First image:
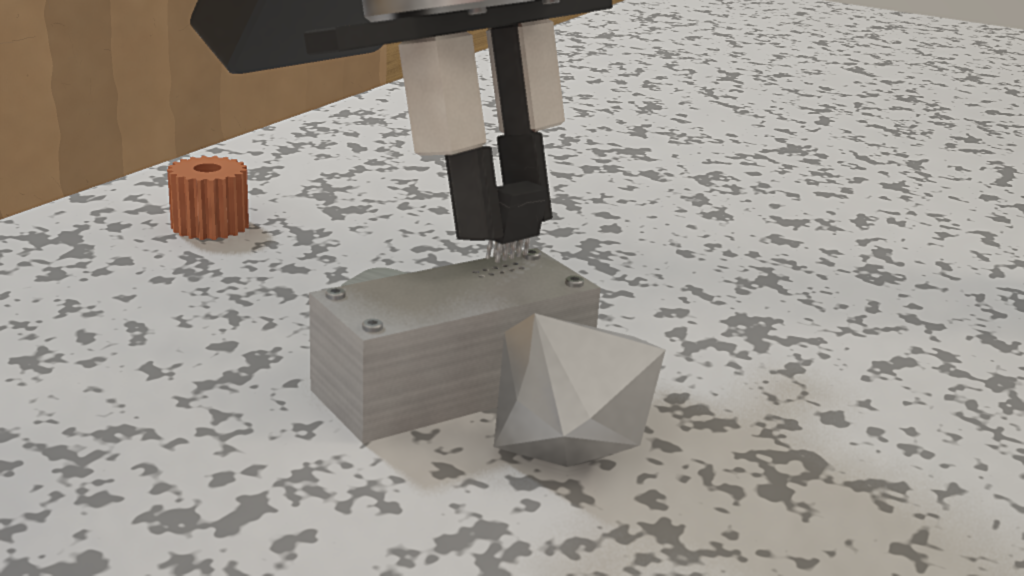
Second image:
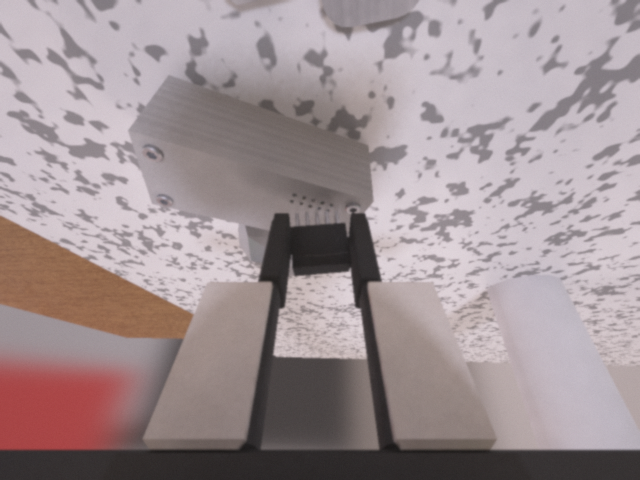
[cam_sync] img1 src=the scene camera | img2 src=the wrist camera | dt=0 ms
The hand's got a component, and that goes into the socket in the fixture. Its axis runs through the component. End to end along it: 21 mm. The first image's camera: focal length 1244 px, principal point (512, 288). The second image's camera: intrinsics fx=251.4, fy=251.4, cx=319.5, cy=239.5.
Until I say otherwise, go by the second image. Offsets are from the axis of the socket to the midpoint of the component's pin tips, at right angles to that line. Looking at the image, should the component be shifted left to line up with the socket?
Yes
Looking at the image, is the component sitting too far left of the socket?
No
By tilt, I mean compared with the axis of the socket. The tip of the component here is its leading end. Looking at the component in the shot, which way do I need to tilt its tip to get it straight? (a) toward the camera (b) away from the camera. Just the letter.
b
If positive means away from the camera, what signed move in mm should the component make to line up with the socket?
-1 mm
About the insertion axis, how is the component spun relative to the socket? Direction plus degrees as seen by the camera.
CCW 20°
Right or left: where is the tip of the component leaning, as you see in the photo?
left
